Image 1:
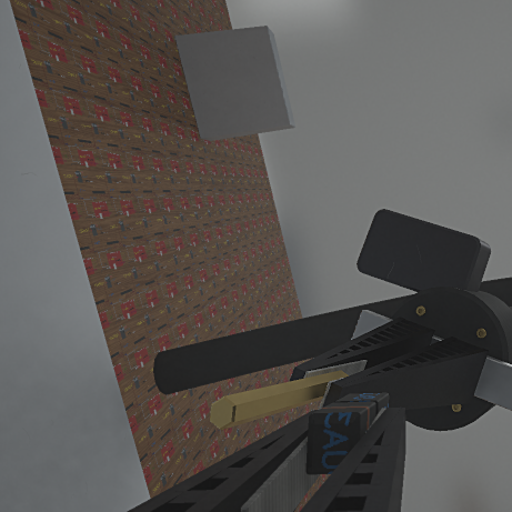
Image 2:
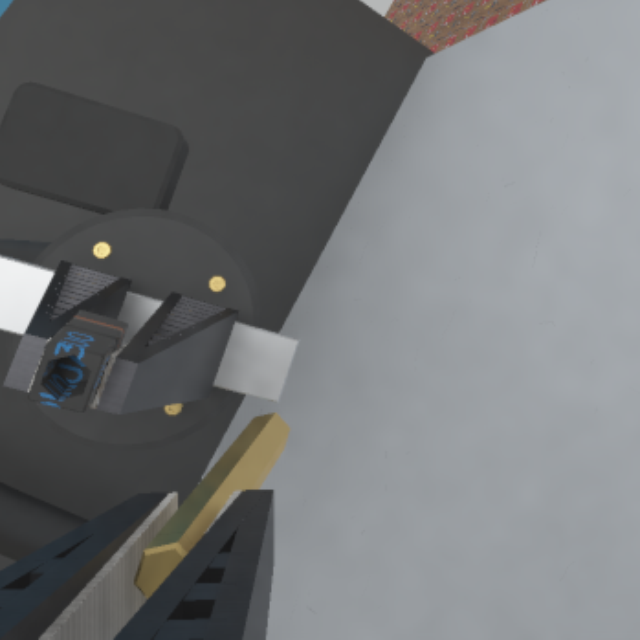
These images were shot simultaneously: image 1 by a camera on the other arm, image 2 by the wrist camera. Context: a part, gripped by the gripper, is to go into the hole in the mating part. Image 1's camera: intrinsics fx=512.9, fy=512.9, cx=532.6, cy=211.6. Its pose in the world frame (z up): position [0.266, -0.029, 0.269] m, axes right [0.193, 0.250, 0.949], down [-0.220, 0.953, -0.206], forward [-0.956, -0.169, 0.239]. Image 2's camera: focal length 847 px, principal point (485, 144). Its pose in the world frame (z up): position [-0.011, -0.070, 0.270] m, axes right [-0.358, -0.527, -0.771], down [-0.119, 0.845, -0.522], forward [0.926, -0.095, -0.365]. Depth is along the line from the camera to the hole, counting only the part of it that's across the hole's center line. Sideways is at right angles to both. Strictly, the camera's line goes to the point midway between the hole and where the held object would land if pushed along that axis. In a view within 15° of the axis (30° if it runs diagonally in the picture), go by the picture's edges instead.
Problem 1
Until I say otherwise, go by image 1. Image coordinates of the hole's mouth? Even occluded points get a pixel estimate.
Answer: (367, 417)
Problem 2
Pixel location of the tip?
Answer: (221, 413)
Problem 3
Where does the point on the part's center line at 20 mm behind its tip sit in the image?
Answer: (278, 398)
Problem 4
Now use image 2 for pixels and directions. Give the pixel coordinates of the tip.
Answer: (269, 432)
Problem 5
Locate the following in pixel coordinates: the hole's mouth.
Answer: (65, 377)
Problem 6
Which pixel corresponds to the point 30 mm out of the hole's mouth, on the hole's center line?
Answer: (8, 446)
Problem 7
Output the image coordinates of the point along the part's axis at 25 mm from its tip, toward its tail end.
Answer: (230, 487)
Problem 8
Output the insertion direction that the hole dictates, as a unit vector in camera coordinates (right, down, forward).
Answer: [-0.23, -0.03, 0.97]
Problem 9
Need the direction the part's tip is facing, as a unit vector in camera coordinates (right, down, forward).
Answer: [-0.03, 0.03, 1.00]
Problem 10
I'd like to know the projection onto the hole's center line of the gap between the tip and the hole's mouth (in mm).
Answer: 4
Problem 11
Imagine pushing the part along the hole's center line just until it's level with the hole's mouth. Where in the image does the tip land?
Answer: (270, 423)
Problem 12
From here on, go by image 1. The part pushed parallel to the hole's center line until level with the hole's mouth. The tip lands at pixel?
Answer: (210, 417)
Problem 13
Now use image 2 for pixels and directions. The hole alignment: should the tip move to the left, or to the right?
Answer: left
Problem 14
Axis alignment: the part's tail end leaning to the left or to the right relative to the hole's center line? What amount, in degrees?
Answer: 12° left
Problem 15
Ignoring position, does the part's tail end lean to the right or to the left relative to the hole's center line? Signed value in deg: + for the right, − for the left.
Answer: -12
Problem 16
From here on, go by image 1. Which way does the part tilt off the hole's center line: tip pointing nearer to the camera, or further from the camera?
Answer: further
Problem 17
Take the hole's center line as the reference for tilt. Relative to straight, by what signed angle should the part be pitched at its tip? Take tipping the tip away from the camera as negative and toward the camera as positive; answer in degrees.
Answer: +11°
